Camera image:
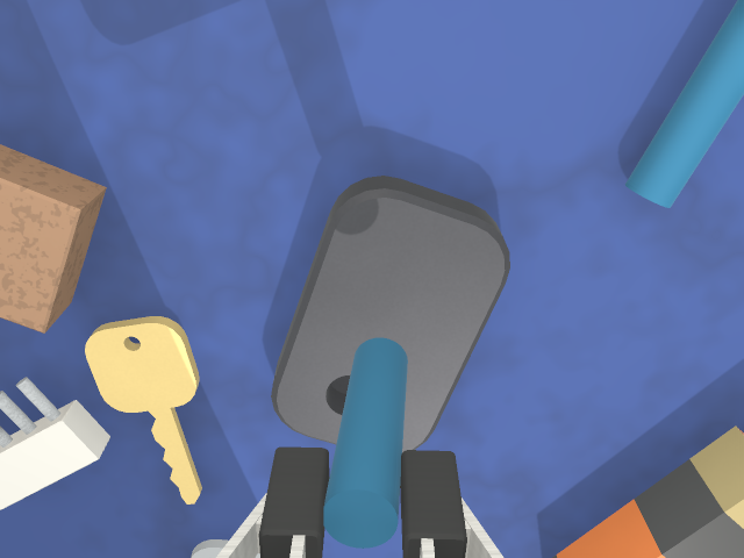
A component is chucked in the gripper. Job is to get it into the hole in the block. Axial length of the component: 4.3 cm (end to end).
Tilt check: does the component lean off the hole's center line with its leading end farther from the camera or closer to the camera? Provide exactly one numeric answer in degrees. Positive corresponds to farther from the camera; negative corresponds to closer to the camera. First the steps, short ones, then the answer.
If it were straight, the component would be seen about 32° from end-on
It's seen about 31° from end-on
Its rear end leans 32 - 31 = 1° closer to the camera, so its leading end points farther from the camera
Answer: 1
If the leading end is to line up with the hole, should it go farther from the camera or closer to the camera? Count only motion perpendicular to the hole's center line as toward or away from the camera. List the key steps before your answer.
Leading end at (380, 361), hole at (350, 396)
Gap along the axis ≈ 21.2 mm
Pushed straight in, it lands at (378, 311)
Its miss has a component of 84.7 px closer to the camera
Scale that way ≈ 3.7 px/mm
Offset = 84.7 / 3.7 = 22.9 mm
Answer: Farther
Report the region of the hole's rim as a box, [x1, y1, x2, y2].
[325, 375, 375, 416]
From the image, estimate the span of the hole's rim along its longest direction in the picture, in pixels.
50 px
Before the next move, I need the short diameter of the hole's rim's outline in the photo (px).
41 px
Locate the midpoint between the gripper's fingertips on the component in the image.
(364, 464)
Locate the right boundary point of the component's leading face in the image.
(407, 362)
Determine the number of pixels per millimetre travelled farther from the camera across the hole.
3.5
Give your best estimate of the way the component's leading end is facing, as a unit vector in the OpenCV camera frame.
[0.08, -0.41, 0.91]
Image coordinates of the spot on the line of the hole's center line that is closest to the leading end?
(348, 454)
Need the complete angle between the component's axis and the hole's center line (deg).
5°
